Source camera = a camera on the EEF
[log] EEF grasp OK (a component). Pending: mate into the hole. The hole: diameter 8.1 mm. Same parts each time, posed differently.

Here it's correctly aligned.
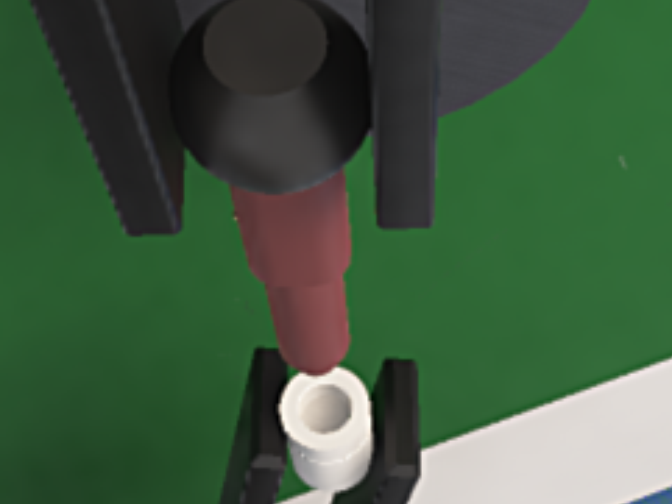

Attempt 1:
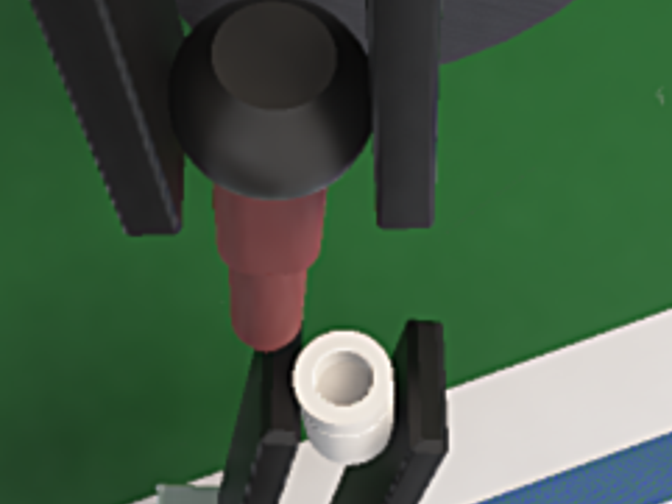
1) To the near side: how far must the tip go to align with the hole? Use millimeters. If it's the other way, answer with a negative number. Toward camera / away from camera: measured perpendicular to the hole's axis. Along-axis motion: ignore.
9.4
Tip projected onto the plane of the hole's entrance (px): (266, 329)

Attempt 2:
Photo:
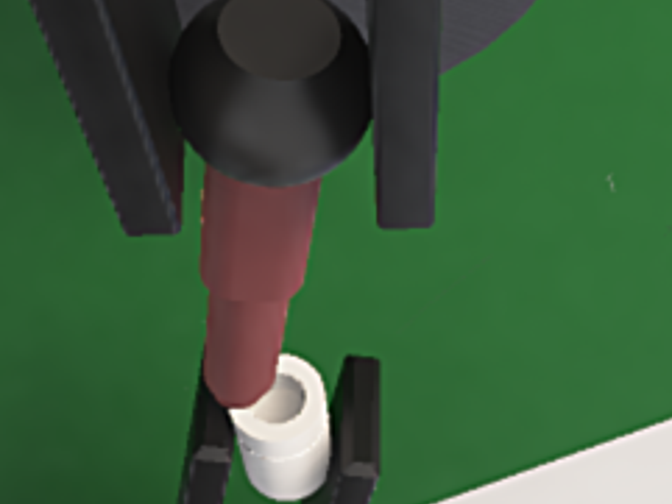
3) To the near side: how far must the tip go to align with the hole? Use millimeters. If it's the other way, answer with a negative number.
-0.8
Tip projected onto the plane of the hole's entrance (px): (243, 409)

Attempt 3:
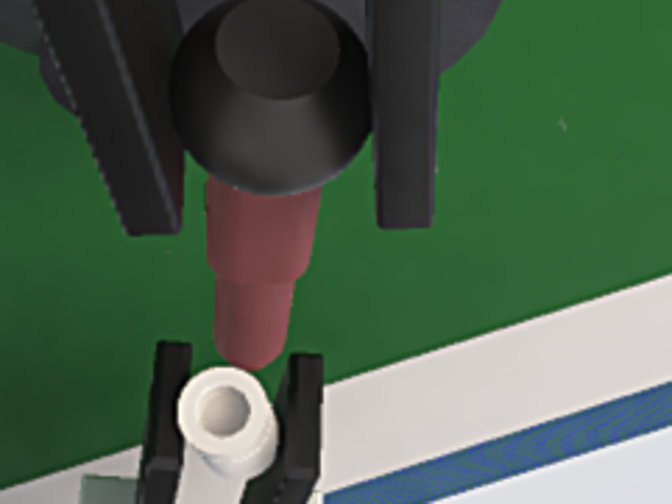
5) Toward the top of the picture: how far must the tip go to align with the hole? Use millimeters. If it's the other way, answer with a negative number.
-4.1
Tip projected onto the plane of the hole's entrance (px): (263, 384)

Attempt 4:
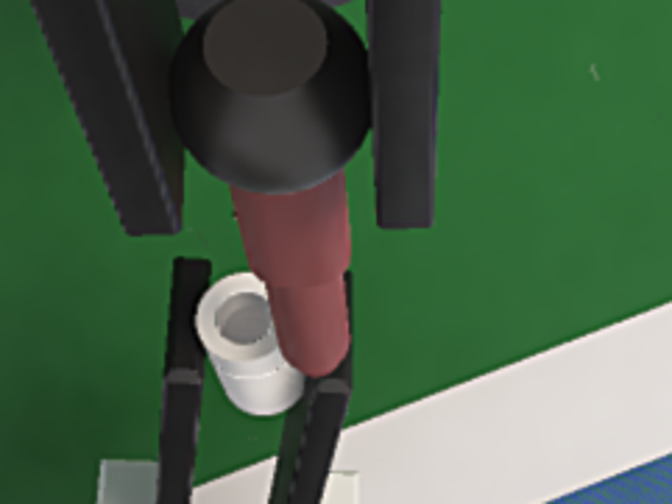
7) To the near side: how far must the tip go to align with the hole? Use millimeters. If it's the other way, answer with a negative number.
-9.1
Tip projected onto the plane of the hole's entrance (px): (316, 355)

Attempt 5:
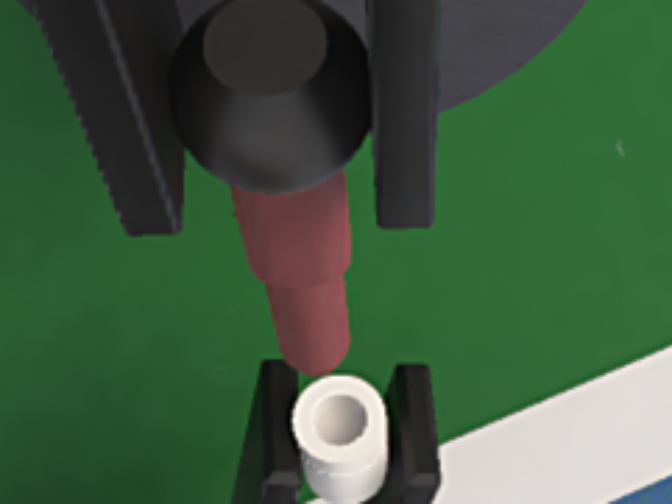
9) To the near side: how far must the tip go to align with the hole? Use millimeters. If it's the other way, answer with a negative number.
4.7
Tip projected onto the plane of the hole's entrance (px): (322, 391)
